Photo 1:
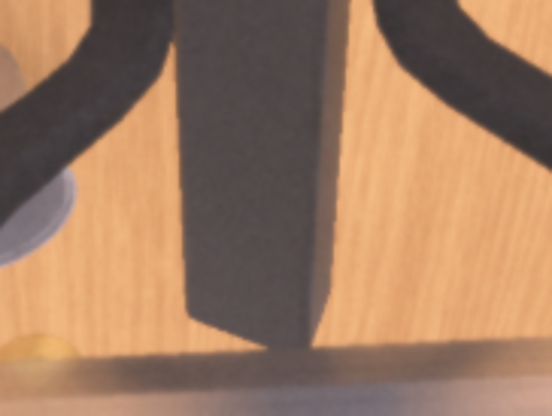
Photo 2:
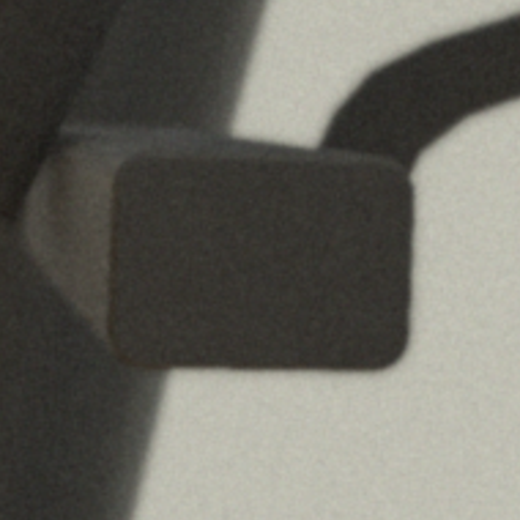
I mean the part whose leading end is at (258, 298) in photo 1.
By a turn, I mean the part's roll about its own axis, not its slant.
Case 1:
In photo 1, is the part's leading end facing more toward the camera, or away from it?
Away
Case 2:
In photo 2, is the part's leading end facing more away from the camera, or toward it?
Toward
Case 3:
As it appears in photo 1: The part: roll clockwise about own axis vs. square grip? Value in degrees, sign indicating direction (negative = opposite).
+24
